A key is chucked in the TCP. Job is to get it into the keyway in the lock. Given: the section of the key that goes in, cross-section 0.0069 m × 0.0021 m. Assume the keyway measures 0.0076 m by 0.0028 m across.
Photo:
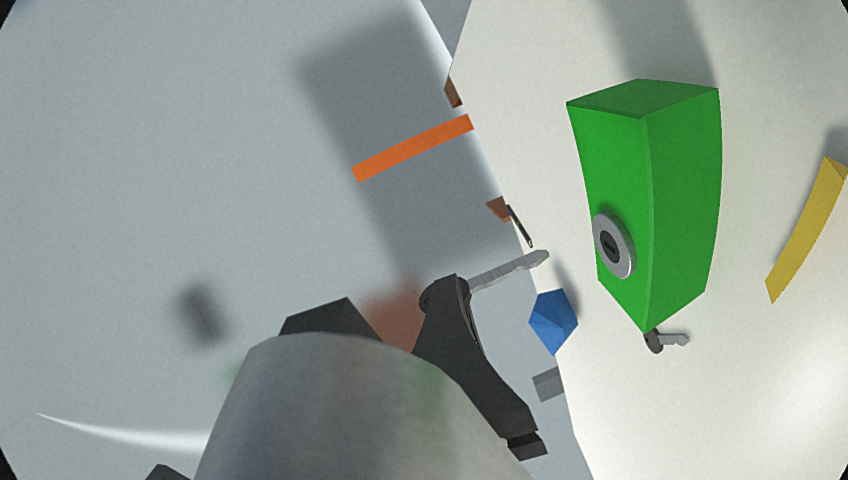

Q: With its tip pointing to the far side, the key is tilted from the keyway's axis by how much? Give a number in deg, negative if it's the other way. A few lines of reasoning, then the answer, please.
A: If it were straight, the key would be seen about 77° from end-on
It's seen about 76° from end-on
Its back end leans 77 - 76 = 1° to the near side, so its tip points to the far side
Answer: 1
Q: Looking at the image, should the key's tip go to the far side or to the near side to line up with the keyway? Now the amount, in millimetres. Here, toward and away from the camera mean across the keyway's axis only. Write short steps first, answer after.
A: Tip at (548, 252), keyway at (609, 246)
Gap along the axis ≈ 20.0 mm
Pushed straight in, it lands at (591, 231)
Its miss has a component of 9.8 px to the far side
Scale that way ≈ 1.04 px/mm
Offset = 9.8 / 1.04 = 9.4 mm
Answer: 9.4 mm to the near side
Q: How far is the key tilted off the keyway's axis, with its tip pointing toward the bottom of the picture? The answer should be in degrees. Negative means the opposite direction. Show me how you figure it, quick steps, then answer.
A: Tip at (548, 252)
50 mm back along its center line: (425, 305)
If it were straight, that would be at (426, 305)
The difference has a component of 0.7 px toward the top of the picture
At about 2.64 px/mm, that's 0.7 / 2.64 = 0.3 mm
Its back end leans asin(0.3 / 50) = 0° that way
Answer: 0
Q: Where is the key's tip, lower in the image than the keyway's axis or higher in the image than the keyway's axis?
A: higher
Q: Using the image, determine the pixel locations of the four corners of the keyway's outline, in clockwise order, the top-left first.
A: (603, 238), (615, 249), (615, 255), (604, 244)
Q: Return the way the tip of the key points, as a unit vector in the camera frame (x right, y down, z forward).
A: [0.91, -0.39, -0.10]
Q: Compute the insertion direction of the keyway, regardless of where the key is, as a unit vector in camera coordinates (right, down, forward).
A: [0.91, -0.40, -0.12]
